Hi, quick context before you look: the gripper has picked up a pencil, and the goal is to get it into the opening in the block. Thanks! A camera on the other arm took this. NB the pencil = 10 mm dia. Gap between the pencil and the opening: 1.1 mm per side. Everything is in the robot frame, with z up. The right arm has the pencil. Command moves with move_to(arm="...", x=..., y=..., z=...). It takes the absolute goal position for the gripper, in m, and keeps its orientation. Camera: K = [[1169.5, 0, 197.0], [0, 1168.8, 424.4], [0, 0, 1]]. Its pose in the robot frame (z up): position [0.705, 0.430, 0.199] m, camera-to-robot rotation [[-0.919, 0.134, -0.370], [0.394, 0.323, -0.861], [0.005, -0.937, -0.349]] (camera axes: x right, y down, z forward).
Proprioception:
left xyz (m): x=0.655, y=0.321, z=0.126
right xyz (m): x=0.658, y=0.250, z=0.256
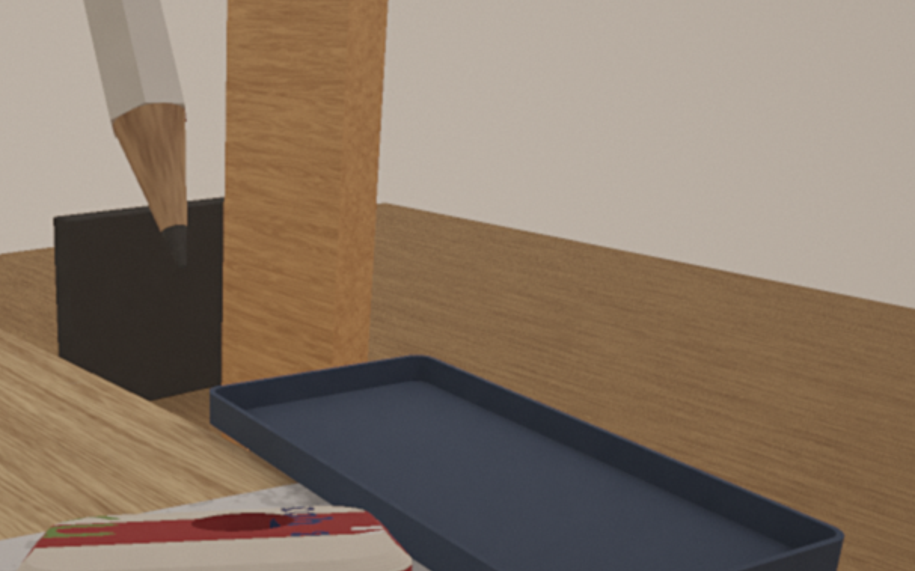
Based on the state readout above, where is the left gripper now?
x=0.655, y=0.321, z=0.126
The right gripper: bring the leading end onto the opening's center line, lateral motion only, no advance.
move_to(arm="right", x=0.651, y=0.248, z=0.255)
